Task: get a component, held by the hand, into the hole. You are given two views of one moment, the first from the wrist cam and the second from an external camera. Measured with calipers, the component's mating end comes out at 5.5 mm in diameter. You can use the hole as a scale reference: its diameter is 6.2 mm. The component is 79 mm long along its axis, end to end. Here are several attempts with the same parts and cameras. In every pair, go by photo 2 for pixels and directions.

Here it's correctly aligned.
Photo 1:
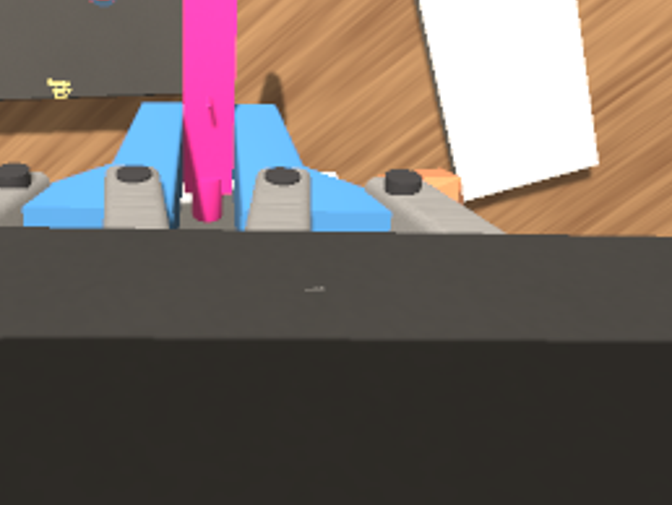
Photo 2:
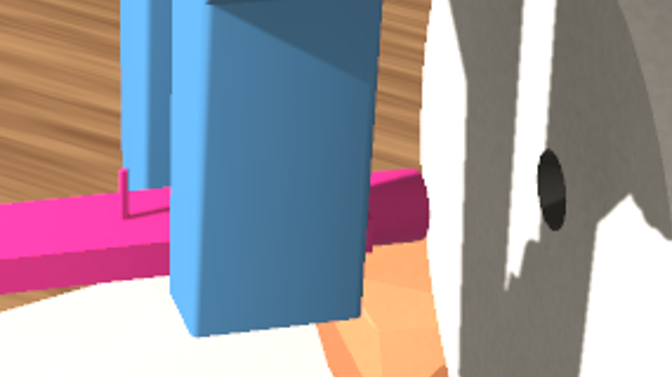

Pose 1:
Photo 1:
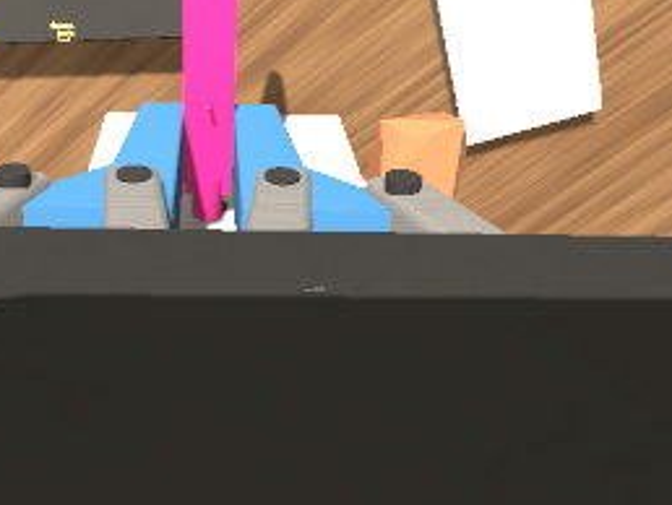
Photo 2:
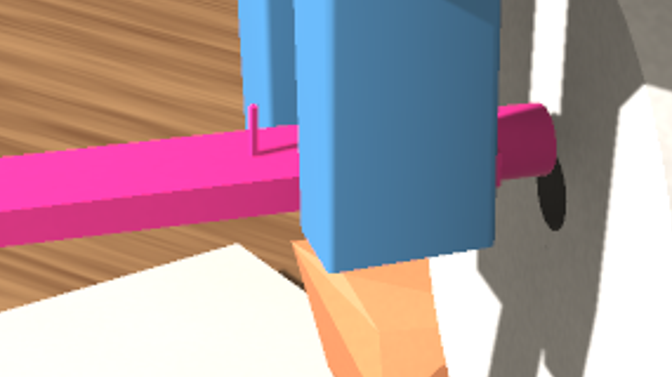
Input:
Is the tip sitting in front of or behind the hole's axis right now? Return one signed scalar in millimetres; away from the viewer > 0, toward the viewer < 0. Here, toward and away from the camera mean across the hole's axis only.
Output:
-2.9
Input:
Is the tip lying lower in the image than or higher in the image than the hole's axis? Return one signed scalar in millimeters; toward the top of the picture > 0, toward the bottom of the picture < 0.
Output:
3.9
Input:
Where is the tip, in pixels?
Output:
[544, 138]

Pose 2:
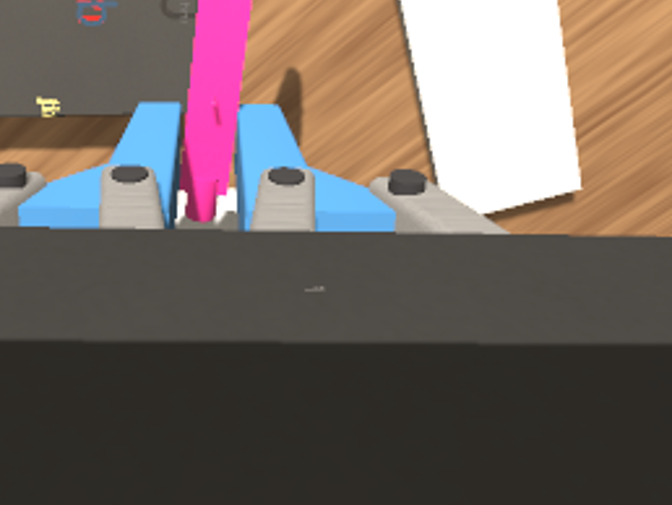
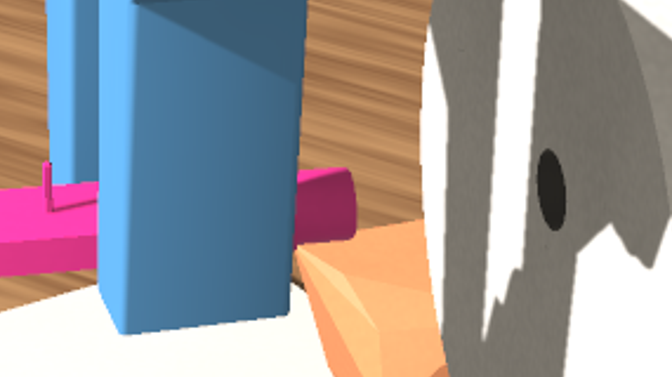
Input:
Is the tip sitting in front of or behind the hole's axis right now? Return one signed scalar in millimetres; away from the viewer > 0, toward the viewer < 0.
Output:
1.5
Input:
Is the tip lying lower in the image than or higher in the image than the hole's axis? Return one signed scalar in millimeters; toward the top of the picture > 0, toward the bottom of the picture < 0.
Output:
0.6
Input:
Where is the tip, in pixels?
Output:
[349, 203]

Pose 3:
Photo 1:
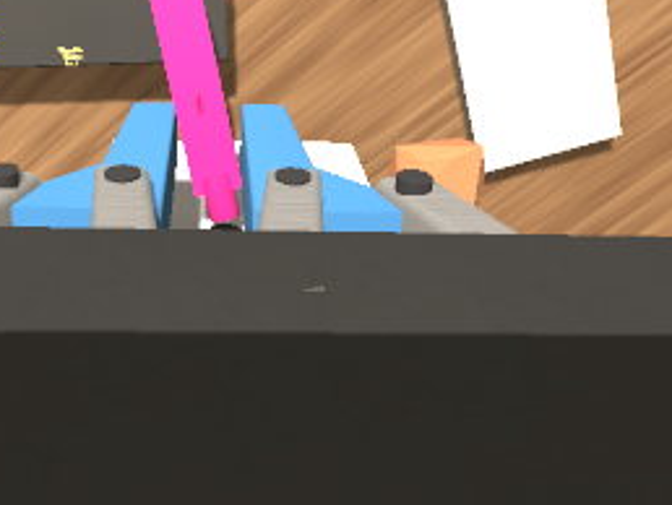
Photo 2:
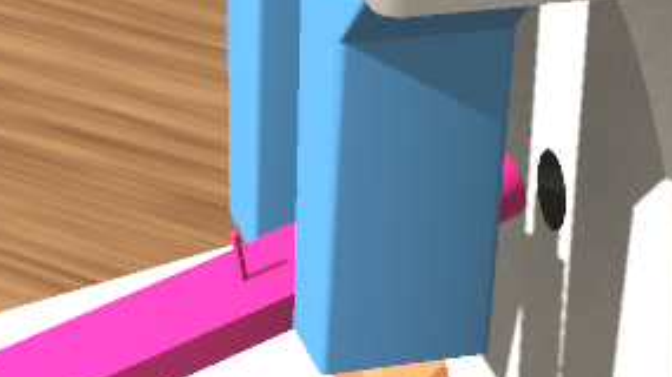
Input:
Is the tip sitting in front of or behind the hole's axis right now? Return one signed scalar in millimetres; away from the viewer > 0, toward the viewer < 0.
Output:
-0.7
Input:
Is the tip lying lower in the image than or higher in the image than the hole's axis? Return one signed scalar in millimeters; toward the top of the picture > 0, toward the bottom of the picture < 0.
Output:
1.0
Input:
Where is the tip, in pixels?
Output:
[506, 180]
